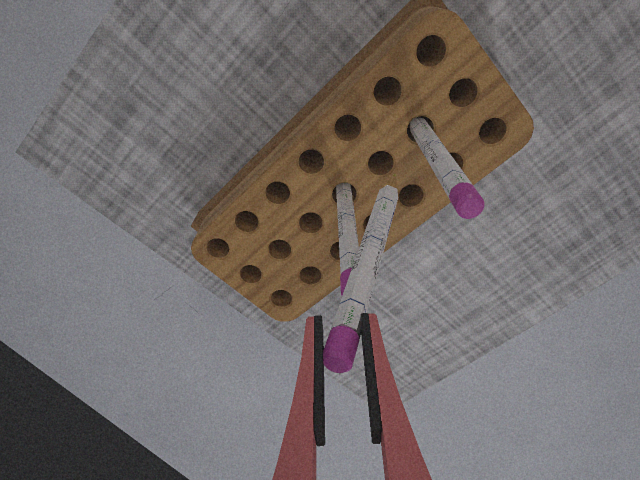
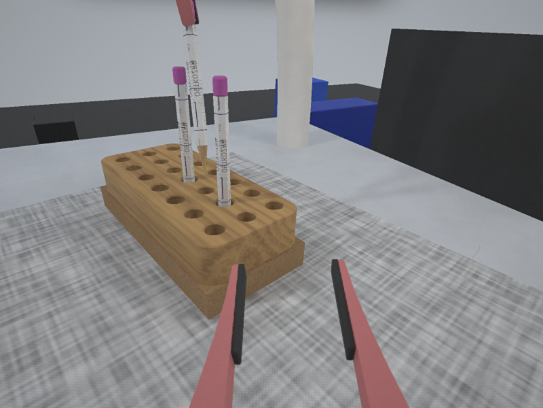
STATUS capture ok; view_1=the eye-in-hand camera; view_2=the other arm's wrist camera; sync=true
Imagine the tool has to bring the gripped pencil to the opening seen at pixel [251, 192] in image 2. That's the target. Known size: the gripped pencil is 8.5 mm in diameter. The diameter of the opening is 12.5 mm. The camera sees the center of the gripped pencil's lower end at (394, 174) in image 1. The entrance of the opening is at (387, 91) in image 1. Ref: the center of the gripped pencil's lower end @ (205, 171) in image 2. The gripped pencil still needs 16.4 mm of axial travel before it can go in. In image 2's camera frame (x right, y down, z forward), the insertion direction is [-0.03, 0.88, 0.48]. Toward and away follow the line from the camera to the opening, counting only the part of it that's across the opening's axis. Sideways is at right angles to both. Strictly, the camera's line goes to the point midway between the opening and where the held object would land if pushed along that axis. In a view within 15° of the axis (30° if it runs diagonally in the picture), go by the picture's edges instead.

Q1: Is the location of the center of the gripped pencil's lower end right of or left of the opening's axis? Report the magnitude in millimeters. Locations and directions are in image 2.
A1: Left, 33 mm
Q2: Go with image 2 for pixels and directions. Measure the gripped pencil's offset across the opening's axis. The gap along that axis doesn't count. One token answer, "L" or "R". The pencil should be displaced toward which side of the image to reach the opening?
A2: R
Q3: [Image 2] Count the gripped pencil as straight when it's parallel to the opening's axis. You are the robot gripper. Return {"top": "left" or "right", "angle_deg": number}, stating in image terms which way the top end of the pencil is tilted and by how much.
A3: {"top": "left", "angle_deg": 3.6}
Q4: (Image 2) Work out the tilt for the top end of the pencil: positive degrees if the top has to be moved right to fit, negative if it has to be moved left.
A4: +3.6°
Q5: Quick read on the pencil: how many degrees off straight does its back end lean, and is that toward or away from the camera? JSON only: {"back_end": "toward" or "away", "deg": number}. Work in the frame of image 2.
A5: {"back_end": "away", "deg": 16.3}
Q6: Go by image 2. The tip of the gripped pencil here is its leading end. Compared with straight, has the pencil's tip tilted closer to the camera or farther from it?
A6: Closer to the camera.
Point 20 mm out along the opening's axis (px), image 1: (394, 102)
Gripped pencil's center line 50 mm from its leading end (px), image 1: (375, 238)
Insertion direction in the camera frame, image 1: [0.01, -0.51, 0.86]
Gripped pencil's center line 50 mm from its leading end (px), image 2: (196, 96)
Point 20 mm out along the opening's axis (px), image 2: (251, 166)
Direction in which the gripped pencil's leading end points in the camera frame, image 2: [0.06, 0.97, 0.22]
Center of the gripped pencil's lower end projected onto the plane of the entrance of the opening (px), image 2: (206, 192)
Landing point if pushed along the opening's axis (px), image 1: (390, 161)
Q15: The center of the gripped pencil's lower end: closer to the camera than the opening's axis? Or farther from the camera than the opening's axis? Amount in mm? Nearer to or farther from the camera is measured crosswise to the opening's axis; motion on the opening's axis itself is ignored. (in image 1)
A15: Farther, 30 mm
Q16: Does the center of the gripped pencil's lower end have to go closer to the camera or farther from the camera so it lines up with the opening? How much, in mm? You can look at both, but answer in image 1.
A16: Closer, 30 mm
